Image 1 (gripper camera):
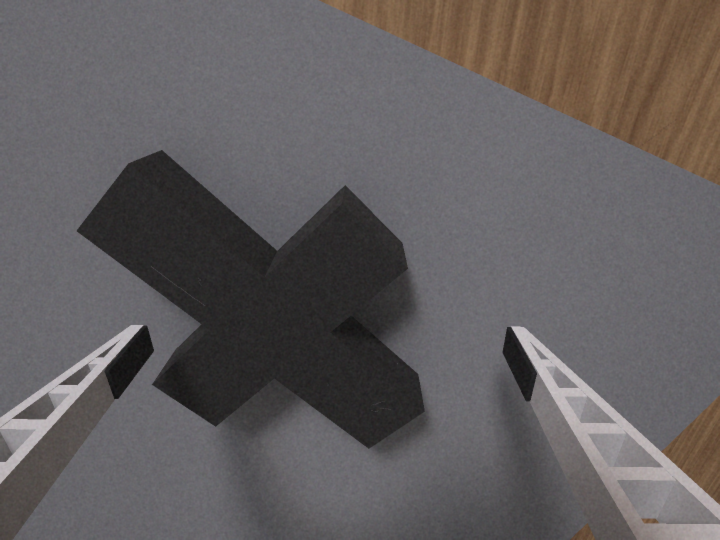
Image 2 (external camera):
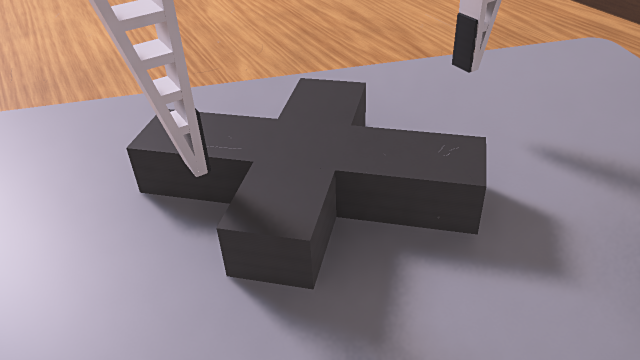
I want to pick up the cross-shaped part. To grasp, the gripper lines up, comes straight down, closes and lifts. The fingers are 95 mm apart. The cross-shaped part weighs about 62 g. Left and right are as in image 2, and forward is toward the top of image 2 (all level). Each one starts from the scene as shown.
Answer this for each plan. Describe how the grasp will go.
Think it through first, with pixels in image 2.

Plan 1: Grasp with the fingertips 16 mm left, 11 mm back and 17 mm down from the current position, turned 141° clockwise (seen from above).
Open fingertips: [232, 289] and [340, 103]
Their height above the table: 5 mm
Way in: clear.
The fingers overlap it by 12 mm from their tips.
Width at the pads: 82 mm
Once gripped, the pads press on it about 5° from head-on.
Weight: about 62 g
Center of mass: [305, 166], 3 mm horizontally from the middle of where it's gripped
The pads can hold that.
Answer: It's held firmly, and lifts cleanly.

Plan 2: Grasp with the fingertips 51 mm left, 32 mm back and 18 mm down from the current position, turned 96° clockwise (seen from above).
Open fingertips: [139, 148] and [231, 353]
Their height above the table: 4 mm
Way in: clear.
The fingers overlap it by 13 mm from their tips.
They only catch its edge, so the first finger pushes it aside.
Answer: A finger catches its edge, and pushes it aside.

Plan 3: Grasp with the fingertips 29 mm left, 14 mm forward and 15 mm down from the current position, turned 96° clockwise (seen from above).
Open fingertips: [218, 77] and [325, 208]
Their height above the table: 7 mm
Way in: a finger hits the cross-shaped part at [332, 179].
Answer: A finger hits the cross-shaped part on the way in.

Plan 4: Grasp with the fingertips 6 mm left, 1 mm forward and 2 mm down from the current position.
Open fingertips: [184, 170] and [440, 74]
Their height above the table: 20 mm
Way in: clear.
Between the pads: nothing. They close 2 mm short of it.
Answer: The fingers miss it, and close on air.

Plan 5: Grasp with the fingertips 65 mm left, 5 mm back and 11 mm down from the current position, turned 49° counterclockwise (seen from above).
Open fingertips: [66, 266] and [191, 86]
Their height above the table: 11 mm
Way in: clear.
The fingers overlap it by 6 mm from their tips.
Width at the pads: 23 mm
Once gripped, the pads press on it head-on.
Weight: about 62 g
Center of mass: [305, 166], 52 mm horizontally from the middle of where it's gripped
The pads can hold that.
Answer: It's held firmly, and lifts cleanly.
